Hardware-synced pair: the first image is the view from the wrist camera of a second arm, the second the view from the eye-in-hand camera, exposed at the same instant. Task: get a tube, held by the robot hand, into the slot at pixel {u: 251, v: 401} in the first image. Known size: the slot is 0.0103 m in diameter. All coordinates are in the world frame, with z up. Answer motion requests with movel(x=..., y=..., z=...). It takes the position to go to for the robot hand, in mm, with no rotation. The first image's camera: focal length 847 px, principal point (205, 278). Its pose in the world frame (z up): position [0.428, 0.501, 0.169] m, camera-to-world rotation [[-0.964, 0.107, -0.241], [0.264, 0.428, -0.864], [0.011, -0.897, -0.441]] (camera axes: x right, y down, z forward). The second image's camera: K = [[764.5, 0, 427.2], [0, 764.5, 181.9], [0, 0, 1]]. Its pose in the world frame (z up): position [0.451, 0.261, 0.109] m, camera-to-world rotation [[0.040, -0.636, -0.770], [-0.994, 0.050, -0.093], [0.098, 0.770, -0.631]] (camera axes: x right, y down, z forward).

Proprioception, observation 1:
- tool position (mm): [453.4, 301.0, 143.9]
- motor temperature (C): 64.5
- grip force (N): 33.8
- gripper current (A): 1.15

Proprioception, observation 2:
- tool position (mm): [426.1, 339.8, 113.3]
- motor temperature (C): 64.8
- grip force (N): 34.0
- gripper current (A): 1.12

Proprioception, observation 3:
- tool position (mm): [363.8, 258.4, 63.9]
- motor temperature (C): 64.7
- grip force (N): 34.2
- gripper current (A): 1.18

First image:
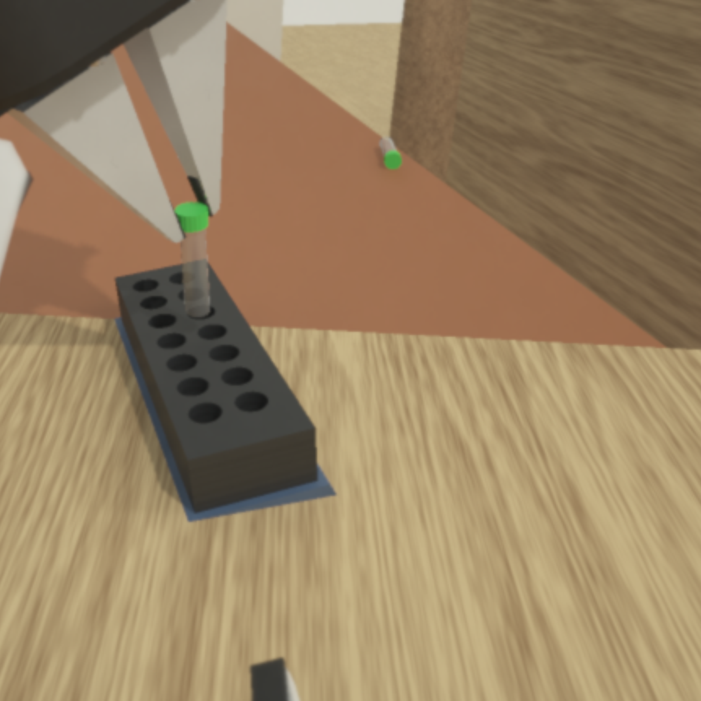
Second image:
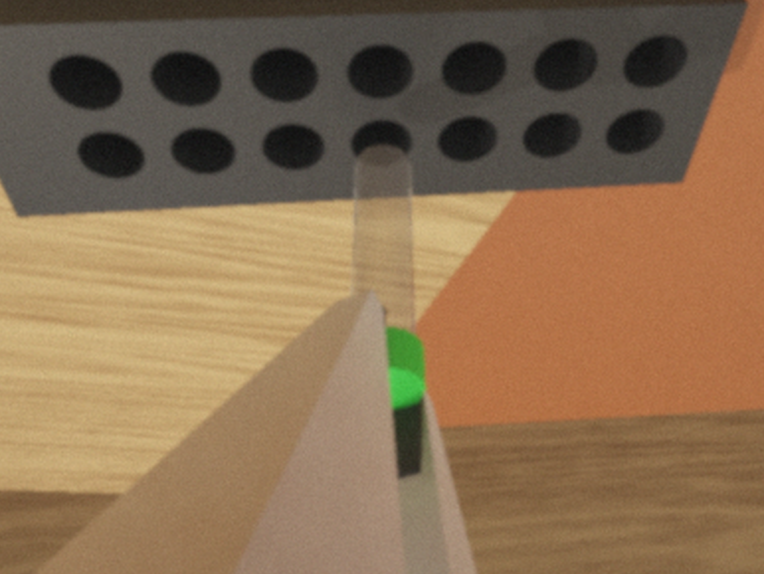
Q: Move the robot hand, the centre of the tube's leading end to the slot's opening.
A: movel(x=358.5, y=301.7, z=55.0)
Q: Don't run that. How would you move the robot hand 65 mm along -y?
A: movel(x=363.8, y=193.4, z=63.9)
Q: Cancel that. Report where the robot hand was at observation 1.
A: [453.4, 301.0, 143.9]
